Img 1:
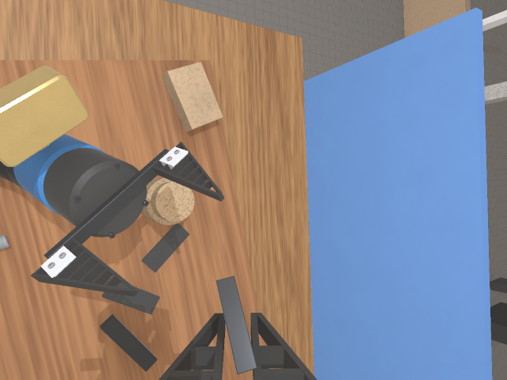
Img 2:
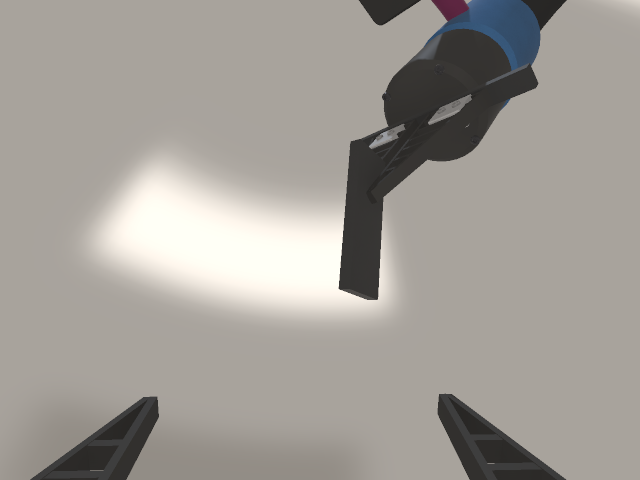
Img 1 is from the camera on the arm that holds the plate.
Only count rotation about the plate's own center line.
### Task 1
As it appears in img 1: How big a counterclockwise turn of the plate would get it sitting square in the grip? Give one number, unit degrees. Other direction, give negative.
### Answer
-15
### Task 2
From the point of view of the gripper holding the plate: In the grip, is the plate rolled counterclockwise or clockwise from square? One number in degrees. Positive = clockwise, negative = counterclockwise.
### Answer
-15
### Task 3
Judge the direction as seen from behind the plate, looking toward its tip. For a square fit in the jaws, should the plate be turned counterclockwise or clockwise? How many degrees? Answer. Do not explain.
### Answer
Clockwise, 15°
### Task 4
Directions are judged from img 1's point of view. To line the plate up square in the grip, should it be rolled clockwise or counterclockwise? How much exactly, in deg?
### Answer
Clockwise, 15°
